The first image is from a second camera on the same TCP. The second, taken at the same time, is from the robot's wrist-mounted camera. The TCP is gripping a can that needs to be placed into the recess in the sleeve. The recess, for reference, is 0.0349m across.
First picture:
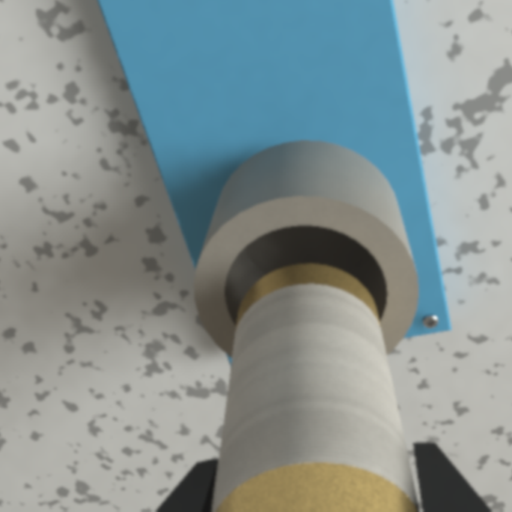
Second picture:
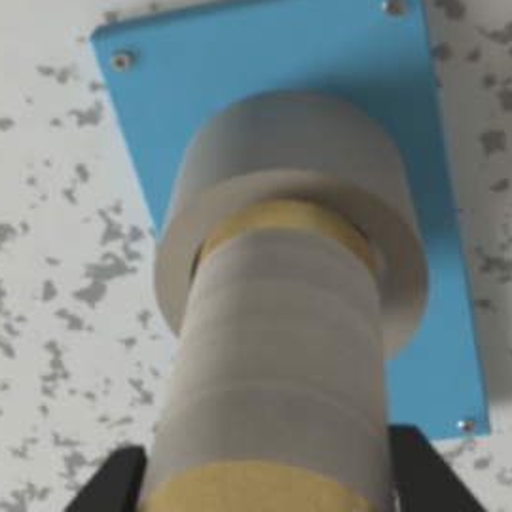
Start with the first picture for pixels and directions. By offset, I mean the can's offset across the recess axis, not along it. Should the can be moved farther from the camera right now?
No
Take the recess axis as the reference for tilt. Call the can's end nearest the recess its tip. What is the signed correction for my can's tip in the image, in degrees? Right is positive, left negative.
2°
